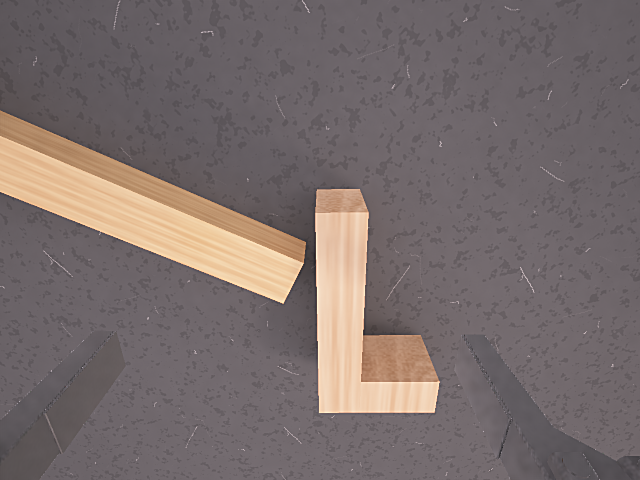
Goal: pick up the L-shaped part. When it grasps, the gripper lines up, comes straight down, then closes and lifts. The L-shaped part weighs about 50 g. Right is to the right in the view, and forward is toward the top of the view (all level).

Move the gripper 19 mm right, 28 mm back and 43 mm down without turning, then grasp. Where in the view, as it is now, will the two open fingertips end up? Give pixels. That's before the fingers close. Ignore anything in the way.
(224, 333) and (455, 335)

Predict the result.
It's held firmly, and lifts cleanly.
